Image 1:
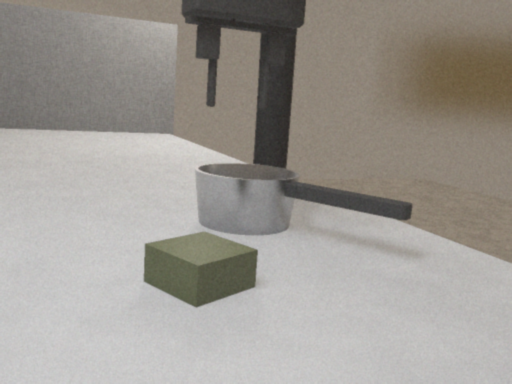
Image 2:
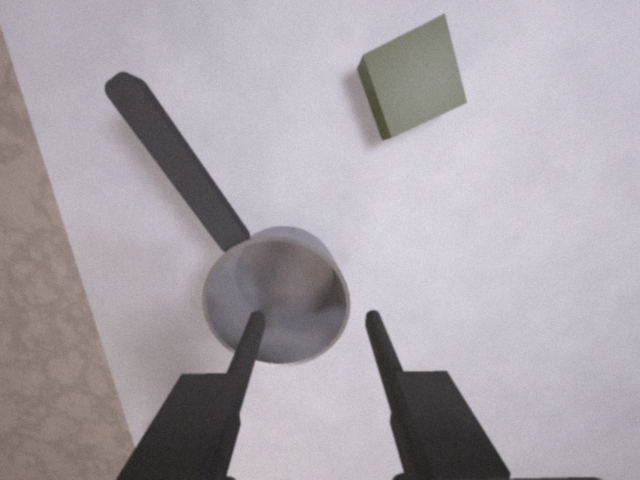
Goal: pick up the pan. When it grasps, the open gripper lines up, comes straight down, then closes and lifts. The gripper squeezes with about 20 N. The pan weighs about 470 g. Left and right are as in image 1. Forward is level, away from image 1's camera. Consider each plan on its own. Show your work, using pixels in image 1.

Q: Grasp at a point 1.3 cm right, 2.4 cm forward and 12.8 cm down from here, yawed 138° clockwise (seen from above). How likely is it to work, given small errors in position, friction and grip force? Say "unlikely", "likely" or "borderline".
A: Open fingertips: (232, 227) and (252, 218)
Their height above the table: 0.5 cm
Way in: a finger hits the pan at (233, 188).
Answer: unlikely

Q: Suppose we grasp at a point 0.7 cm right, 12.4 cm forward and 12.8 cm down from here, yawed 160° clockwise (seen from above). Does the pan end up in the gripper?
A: Open fingertips: (225, 205) and (254, 201)
Their height above the table: 0.5 cm
Way in: a finger hits the pan at (228, 163).
Answer: No.

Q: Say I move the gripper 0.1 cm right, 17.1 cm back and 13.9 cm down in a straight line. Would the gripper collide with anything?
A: Path of the gripper's tip: (237, 108) to (219, 301)
Height above the table: 13.3 cm to -0.6 cm
After 16.2 cm, a finger hits the plastic block at (190, 237).
Answer: Yes
